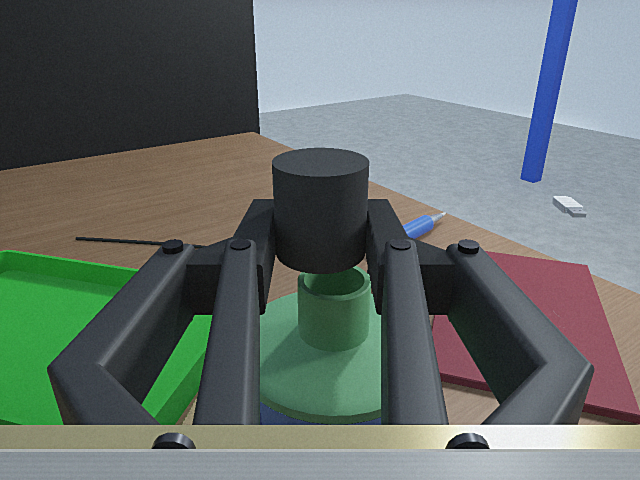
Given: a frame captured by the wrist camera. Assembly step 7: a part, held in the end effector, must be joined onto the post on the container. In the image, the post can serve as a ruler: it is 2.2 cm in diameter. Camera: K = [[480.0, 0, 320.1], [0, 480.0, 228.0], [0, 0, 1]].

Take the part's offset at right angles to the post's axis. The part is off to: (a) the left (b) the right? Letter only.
a
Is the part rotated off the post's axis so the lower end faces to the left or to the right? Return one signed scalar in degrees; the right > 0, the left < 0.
0
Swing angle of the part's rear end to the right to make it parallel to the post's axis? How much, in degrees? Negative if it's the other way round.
0
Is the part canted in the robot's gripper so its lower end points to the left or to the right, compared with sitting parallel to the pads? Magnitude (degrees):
0°
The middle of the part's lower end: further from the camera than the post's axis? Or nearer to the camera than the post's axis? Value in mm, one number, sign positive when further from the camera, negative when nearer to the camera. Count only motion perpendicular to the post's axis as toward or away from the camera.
-1
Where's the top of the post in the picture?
(334, 279)
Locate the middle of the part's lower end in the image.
(320, 252)
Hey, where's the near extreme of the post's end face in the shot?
(334, 298)
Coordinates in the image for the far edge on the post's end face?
(333, 261)
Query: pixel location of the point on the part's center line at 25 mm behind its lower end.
(320, 167)
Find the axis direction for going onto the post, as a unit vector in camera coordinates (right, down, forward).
[0.00, 0.91, 0.42]
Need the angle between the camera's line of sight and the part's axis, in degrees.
62°
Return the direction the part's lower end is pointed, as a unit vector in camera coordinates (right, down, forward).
[0.00, 0.91, 0.42]
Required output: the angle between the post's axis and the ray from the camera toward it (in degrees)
59°
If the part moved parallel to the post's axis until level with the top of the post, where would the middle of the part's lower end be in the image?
(320, 281)
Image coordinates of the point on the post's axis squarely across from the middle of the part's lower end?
(334, 249)
